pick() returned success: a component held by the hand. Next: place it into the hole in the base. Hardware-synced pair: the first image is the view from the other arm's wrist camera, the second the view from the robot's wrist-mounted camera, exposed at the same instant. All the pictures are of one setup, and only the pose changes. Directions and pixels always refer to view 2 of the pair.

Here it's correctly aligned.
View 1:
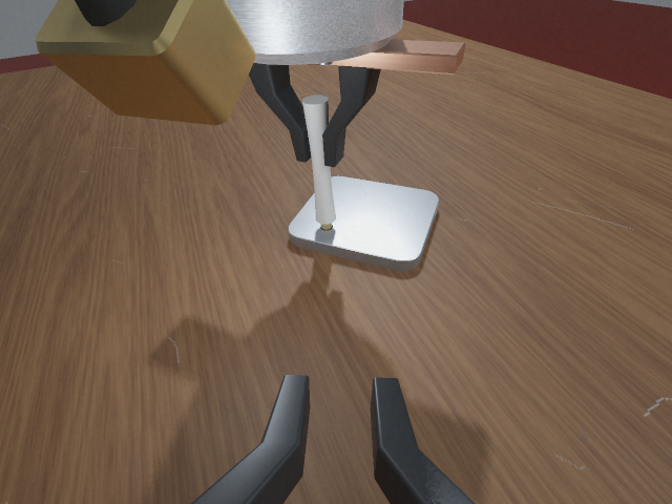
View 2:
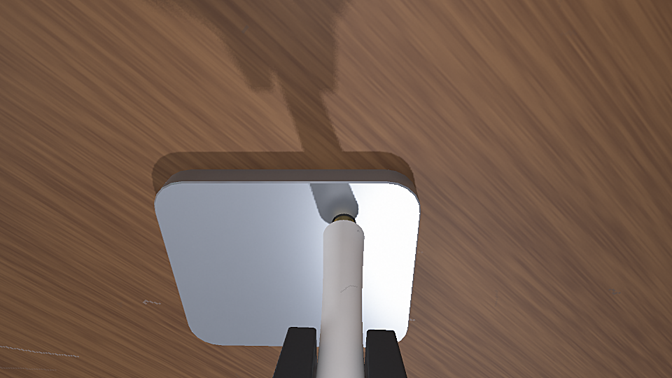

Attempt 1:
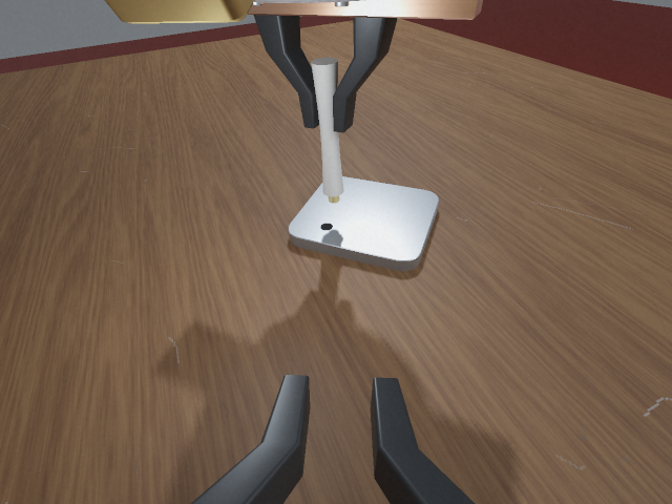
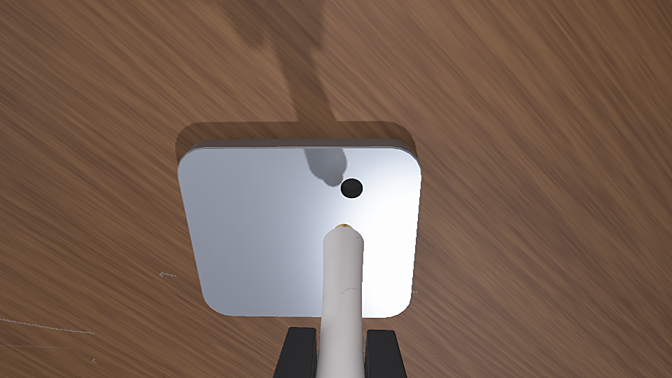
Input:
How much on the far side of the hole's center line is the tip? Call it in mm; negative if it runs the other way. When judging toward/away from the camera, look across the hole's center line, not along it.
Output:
+7.4
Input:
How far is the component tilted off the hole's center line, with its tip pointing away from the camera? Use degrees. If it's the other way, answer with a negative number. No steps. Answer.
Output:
0
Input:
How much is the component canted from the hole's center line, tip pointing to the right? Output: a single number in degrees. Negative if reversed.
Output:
0
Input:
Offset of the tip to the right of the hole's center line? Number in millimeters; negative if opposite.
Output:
-2.3
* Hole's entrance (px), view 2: (351, 188)

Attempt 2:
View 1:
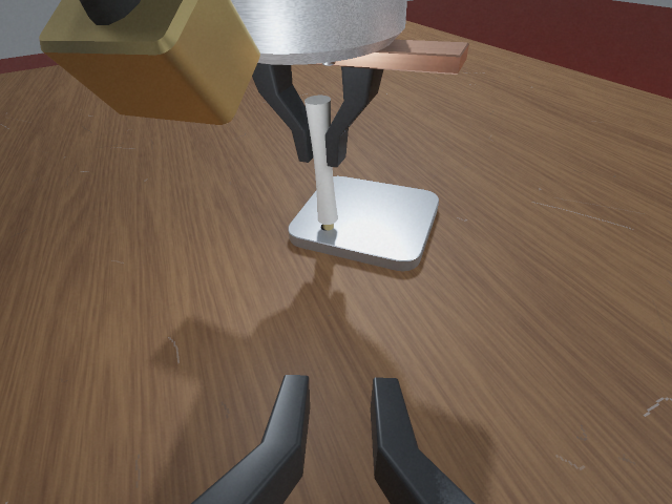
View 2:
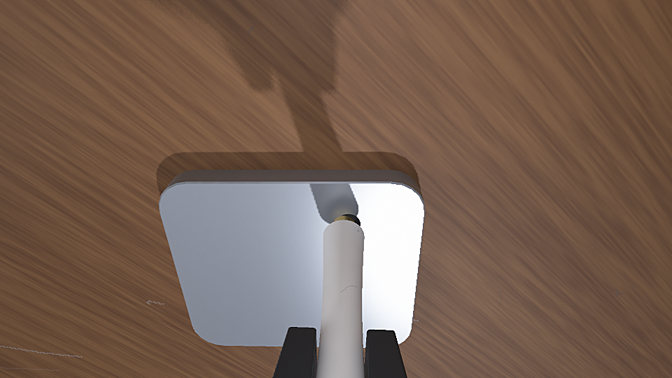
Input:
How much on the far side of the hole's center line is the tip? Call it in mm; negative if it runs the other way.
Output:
-0.1
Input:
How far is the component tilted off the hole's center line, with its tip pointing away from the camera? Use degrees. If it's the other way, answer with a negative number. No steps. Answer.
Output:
0
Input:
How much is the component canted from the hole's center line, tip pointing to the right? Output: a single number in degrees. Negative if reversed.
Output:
0
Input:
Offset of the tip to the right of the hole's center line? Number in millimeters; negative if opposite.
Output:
-1.3
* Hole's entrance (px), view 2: (348, 224)
